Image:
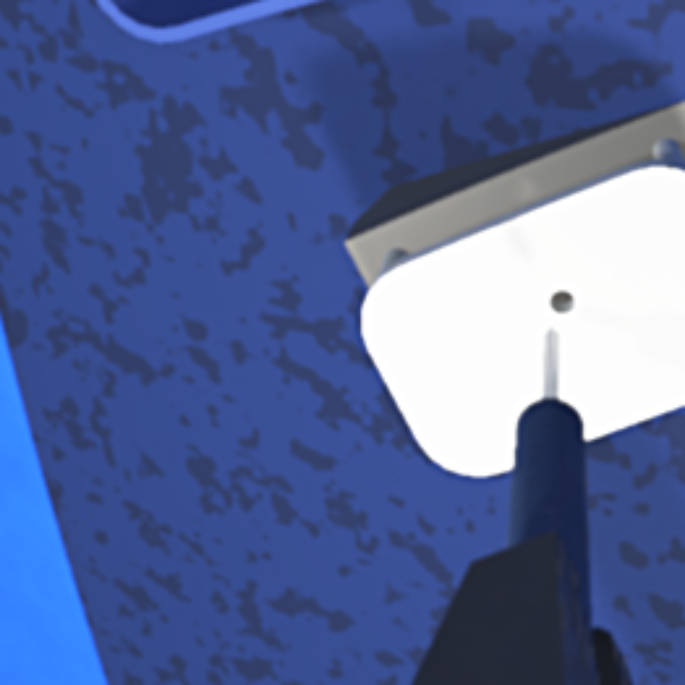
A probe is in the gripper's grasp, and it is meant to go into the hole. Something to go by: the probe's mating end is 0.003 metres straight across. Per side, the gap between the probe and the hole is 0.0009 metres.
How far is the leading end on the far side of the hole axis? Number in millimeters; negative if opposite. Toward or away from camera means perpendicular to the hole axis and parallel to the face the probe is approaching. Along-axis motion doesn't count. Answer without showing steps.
0
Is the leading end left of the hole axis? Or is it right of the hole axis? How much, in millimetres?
left, 2 mm
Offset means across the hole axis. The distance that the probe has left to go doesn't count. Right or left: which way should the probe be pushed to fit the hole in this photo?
It should be pushed to the right.
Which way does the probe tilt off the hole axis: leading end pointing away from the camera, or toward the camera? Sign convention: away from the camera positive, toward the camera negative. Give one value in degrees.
0.2
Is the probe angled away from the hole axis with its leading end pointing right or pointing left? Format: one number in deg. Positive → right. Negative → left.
0.3
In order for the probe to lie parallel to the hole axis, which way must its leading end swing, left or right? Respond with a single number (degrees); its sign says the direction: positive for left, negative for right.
0.3
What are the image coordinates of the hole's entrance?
(562, 302)
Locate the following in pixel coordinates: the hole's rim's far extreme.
(562, 315)
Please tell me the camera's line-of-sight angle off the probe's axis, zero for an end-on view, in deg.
23.6°
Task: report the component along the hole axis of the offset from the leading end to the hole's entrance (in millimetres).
10 mm
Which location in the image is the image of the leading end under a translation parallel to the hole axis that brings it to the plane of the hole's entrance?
(552, 301)
